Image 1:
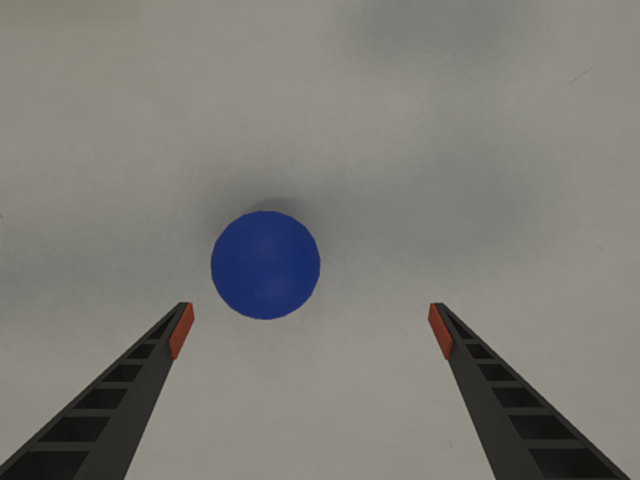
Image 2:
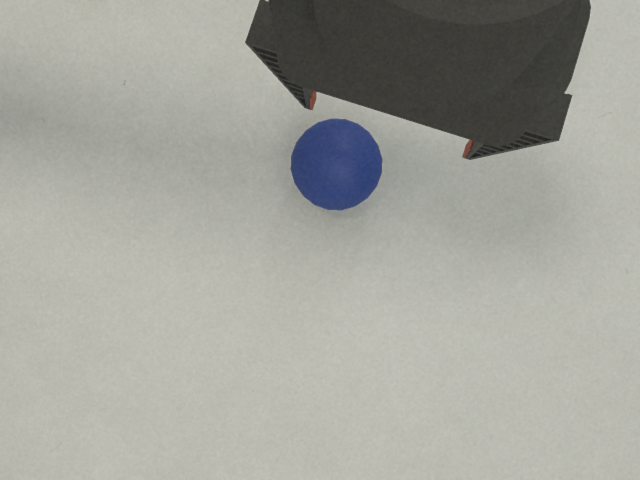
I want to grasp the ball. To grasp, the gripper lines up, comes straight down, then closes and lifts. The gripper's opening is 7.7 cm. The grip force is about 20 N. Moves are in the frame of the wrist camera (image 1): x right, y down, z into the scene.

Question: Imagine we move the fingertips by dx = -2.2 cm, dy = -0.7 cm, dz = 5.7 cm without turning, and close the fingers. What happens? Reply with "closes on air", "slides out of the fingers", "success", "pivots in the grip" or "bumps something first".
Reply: success
